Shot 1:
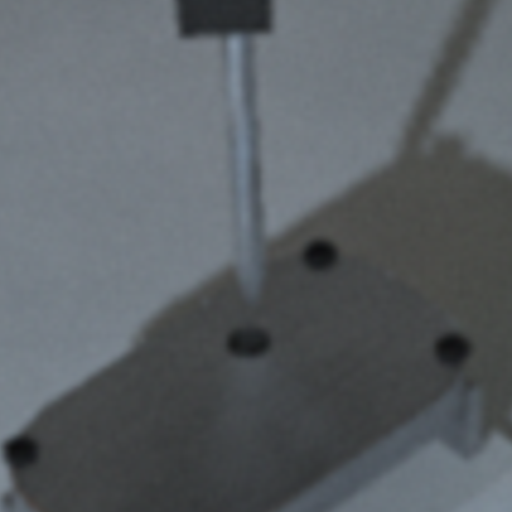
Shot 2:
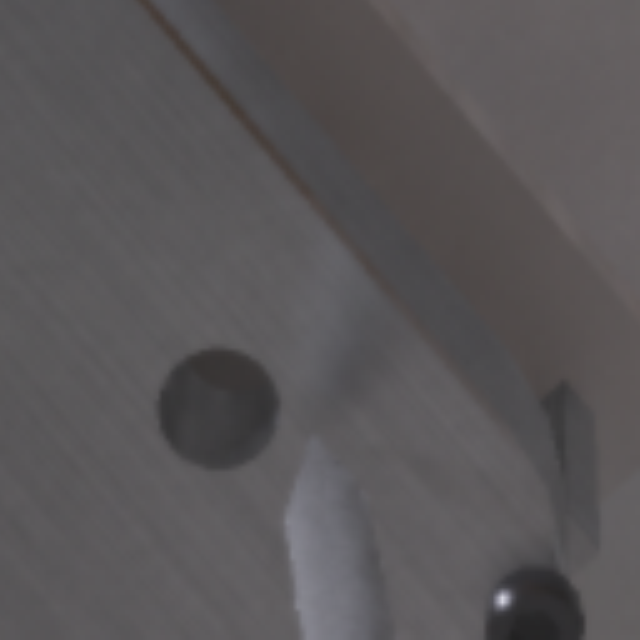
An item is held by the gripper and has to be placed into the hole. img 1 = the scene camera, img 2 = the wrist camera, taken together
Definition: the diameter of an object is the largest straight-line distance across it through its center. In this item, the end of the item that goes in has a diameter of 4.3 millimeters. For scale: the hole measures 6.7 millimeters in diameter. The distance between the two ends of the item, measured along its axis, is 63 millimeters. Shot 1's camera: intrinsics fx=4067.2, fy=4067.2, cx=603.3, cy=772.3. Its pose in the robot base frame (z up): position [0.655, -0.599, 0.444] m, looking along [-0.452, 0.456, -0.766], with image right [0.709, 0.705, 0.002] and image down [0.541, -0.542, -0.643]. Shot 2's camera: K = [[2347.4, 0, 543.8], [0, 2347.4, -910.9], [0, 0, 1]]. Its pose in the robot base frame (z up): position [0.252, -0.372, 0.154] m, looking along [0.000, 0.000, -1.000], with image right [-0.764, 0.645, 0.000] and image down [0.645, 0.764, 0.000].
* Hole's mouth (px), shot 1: (248, 342)
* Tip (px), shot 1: (253, 309)
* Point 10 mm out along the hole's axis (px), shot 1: (244, 292)
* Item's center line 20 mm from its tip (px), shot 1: (246, 191)
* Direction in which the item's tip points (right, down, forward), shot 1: [0.00, 0.78, 0.62]
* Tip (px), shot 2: (314, 442)
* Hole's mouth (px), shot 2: (219, 409)
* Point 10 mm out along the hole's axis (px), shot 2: (191, 520)
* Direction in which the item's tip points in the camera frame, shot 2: [-0.20, -0.02, 0.98]
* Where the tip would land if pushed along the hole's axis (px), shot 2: (317, 427)
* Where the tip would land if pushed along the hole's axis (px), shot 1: (254, 316)
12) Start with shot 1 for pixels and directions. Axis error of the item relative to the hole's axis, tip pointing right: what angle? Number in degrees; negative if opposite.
-1.4
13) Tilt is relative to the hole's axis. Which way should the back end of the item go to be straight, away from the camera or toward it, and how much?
Toward the camera, 11.5 degrees.
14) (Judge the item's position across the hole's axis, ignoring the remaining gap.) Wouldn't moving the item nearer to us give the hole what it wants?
Yes
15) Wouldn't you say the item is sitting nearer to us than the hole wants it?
No
